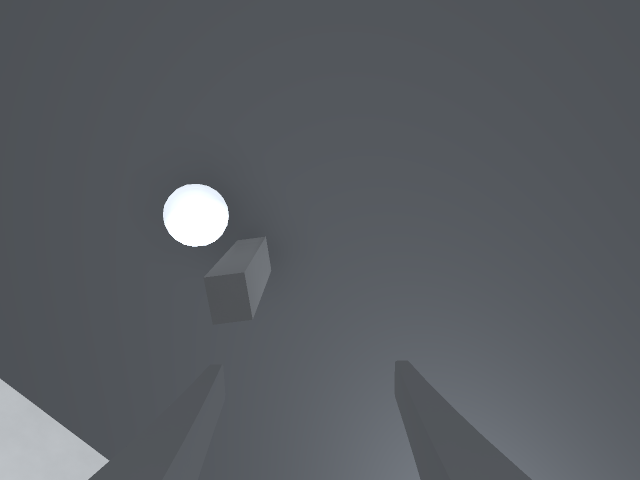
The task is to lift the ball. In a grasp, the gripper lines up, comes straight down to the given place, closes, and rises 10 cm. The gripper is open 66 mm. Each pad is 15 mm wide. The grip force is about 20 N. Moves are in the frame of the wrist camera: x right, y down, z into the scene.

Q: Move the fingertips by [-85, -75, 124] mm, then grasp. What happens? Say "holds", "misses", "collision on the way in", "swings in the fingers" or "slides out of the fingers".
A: holds

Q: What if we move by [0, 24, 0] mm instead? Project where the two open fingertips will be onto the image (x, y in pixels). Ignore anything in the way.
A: [224, 442] and [394, 438]

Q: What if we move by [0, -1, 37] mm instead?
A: [242, 351] and [380, 348]

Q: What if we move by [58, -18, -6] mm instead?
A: [375, 338] and [552, 335]

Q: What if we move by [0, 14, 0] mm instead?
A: [224, 416] and [394, 412]
